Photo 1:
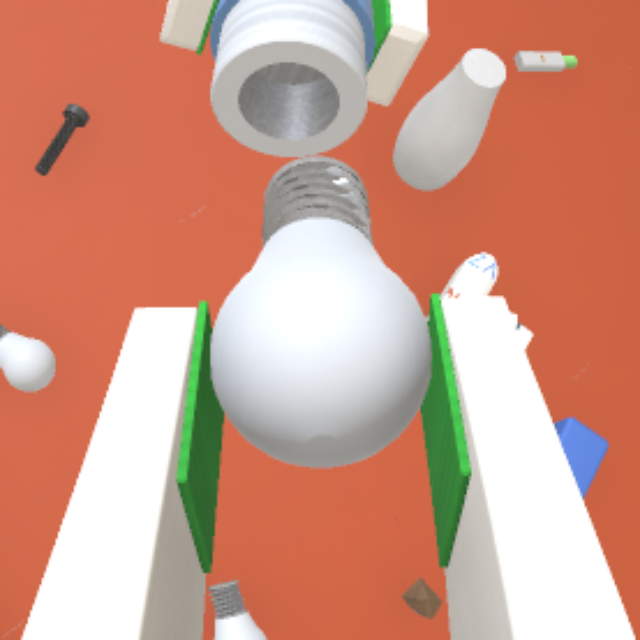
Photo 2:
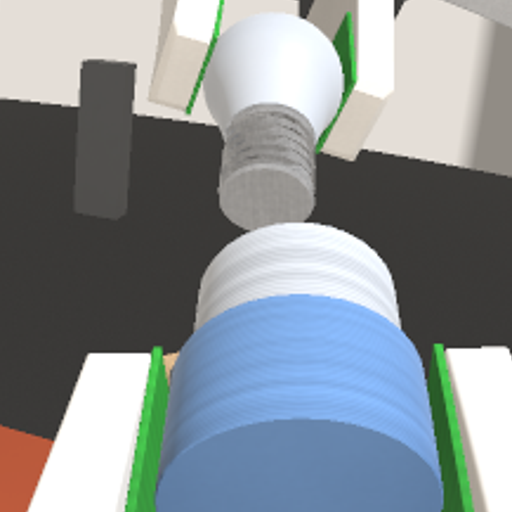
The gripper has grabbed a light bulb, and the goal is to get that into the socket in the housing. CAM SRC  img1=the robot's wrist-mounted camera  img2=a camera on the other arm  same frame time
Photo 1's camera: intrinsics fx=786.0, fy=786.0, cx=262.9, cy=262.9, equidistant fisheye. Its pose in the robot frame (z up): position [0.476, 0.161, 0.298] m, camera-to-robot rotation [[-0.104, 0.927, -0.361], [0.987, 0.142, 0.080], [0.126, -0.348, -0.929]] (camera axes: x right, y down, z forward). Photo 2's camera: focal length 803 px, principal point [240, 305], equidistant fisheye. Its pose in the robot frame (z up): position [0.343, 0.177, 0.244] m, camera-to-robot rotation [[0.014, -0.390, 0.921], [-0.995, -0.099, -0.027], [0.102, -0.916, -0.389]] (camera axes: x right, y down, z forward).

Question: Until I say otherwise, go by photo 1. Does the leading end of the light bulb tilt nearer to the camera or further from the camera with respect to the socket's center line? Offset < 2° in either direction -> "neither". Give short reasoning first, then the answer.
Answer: If it were straight, the light bulb would be seen about 47° from end-on
It's seen about 35° from end-on
Its back end leans 47 - 35 = 12° nearer to the camera, so its leading end points further from the camera
Answer: further

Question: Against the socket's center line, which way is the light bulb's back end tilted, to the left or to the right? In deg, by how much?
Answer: 2° right

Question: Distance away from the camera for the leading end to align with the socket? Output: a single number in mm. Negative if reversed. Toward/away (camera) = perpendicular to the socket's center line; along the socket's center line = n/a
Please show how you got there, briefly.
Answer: Photo 1: leading end at [315, 196], socket at [288, 102]
Photo 2: leading end at [266, 202], socket at [297, 302]
Let g be the gap along the axis, d the offset away from photo 1's camera, and s the offset to the right in photo 1
s ≈ 3.8 mm
In photo 1 it looks 10.5 mm out along the axis: 0.64 g + 0.77 d - 0.02 s = 10.5
In photo 2 it looks 12.0 mm out along the axis: 0.64 g - 0.73 d + 0.23 s = 12.0
Solving: g = 17.0 mm, d = -0.4 mm
Answer: 0.4

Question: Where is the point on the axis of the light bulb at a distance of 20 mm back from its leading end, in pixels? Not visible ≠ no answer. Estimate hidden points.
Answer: [319, 319]

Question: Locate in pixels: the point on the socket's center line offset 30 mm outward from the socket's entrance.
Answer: [277, 288]

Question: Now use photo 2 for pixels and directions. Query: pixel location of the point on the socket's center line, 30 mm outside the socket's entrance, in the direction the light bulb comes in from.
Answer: [294, 159]

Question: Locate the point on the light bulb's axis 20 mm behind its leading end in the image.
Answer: [271, 102]

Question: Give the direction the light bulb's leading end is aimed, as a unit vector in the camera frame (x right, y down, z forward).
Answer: [-0.06, 0.78, -0.62]

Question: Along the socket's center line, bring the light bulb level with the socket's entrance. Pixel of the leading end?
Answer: [263, 291]

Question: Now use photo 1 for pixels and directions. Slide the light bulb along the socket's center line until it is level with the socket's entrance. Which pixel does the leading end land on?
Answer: [317, 101]

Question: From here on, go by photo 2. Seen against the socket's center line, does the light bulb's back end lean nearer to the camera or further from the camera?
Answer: nearer

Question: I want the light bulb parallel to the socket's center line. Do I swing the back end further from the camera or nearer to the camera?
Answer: further
